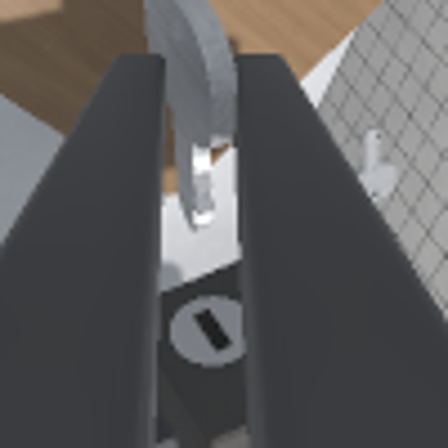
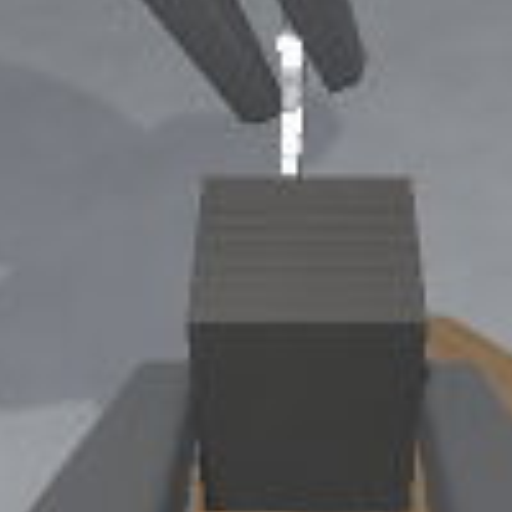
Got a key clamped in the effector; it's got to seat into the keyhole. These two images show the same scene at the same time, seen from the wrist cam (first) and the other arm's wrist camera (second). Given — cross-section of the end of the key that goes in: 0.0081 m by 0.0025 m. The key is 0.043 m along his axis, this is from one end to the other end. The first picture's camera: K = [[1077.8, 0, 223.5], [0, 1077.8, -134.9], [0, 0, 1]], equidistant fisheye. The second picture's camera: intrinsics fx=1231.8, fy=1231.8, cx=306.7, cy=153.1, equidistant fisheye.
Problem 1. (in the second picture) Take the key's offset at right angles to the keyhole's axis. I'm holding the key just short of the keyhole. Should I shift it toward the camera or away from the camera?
I should shift it toward the camera.
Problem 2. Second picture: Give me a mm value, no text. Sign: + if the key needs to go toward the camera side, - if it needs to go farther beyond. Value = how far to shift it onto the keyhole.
1.3
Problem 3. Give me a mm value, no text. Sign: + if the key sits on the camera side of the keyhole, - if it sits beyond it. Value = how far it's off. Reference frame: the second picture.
-1.3
